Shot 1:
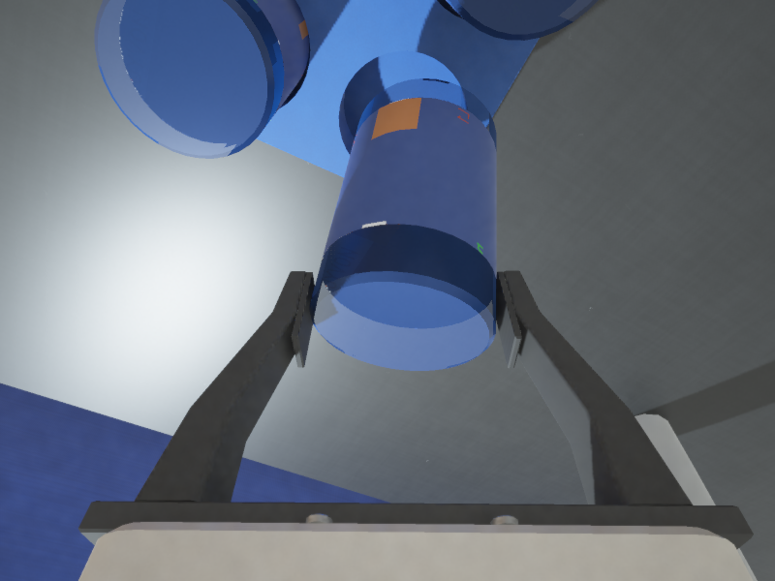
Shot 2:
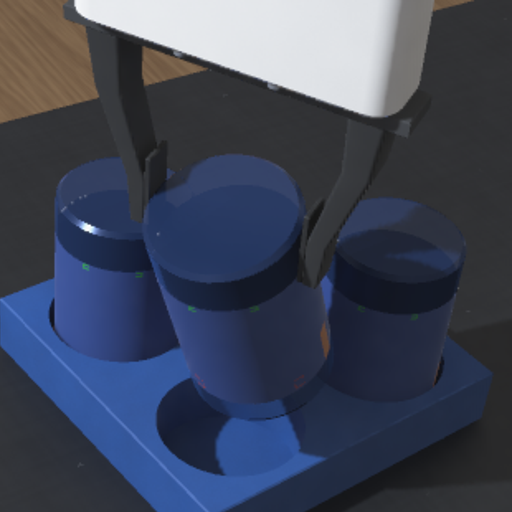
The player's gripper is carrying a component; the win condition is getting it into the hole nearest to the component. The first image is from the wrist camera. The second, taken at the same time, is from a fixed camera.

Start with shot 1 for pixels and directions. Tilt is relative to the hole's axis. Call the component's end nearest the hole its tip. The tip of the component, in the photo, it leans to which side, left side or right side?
right
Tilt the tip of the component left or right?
Left
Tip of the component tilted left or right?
Right
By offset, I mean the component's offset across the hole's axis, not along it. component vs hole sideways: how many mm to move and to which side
9.7 mm, left
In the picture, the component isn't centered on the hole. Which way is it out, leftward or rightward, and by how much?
Rightward, 9.7 mm
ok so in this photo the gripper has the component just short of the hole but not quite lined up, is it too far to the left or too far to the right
too far to the right
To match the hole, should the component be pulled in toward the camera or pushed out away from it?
Pushed out
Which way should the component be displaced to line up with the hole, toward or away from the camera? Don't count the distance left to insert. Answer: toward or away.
away
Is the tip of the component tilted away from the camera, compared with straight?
No
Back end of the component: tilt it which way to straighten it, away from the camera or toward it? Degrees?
Toward the camera, 18°
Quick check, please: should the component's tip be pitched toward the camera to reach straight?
No
